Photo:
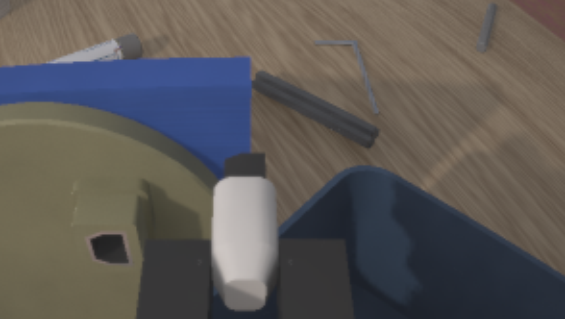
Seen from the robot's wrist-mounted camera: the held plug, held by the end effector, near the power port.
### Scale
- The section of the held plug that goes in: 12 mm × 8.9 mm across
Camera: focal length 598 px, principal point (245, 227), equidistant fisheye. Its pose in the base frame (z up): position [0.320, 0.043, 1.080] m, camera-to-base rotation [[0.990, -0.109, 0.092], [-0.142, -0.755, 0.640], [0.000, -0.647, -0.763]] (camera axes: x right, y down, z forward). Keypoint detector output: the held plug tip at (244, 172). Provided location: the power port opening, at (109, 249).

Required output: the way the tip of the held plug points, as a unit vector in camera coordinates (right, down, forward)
[0.00, -0.76, 0.65]
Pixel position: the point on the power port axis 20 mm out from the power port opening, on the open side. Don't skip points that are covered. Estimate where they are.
(98, 312)
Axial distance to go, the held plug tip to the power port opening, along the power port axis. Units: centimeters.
0.19 cm
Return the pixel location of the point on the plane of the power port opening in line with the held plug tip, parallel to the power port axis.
(244, 166)
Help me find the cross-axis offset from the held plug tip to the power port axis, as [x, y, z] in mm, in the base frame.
[-36.2, 5.1, -30.4]
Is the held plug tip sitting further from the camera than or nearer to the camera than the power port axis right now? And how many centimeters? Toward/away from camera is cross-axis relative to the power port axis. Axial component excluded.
nearer, 3.60 cm
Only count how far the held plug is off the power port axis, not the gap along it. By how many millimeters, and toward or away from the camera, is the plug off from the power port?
36.0 mm toward the camera.
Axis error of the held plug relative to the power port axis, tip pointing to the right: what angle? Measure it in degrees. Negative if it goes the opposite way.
0
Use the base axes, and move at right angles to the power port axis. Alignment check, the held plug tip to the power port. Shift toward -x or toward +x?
-x
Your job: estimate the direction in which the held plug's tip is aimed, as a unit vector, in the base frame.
[0.14, 0.99, 0.00]
